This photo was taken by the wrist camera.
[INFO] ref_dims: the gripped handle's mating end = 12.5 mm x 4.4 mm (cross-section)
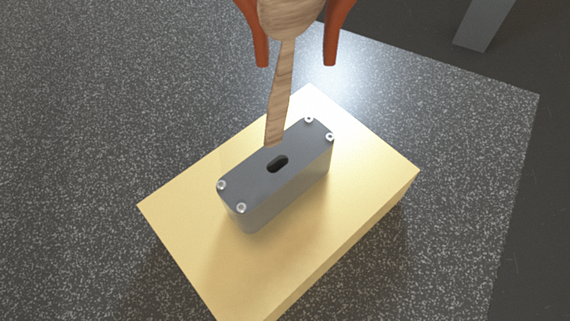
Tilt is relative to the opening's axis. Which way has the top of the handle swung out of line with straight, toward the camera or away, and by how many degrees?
Toward the camera, 8°
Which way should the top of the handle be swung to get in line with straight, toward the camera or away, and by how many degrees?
Away from the camera, 8°
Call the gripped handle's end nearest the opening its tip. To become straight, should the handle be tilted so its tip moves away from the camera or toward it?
It should be tilted so its tip moves toward the camera.
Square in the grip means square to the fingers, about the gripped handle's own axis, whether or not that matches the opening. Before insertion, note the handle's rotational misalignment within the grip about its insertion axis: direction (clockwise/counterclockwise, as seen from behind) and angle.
Counterclockwise, 27°
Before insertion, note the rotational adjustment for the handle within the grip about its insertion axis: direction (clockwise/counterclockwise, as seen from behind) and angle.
Clockwise, 27°
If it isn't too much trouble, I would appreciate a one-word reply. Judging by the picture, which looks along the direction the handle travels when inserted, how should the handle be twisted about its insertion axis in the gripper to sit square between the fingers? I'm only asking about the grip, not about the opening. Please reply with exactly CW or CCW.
CW
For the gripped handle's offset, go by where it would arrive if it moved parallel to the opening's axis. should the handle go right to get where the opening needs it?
yes
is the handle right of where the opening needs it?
no
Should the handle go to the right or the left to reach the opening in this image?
The right
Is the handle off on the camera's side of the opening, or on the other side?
the other side
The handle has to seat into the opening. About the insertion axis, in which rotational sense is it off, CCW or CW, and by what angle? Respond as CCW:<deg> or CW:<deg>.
CW:15
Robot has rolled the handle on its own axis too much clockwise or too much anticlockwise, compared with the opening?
clockwise
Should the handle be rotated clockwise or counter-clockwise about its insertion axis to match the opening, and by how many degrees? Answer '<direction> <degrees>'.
counter-clockwise 15
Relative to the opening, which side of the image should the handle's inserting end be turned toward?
Right
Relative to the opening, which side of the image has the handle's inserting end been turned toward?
Left
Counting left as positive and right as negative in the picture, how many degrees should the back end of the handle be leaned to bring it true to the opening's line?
7°
